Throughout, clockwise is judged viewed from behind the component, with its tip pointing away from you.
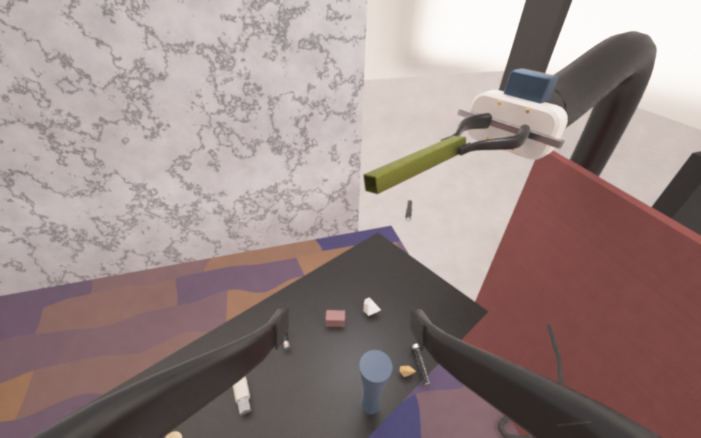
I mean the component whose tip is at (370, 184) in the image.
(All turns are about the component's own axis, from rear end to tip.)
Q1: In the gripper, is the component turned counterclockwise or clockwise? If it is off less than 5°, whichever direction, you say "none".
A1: clockwise
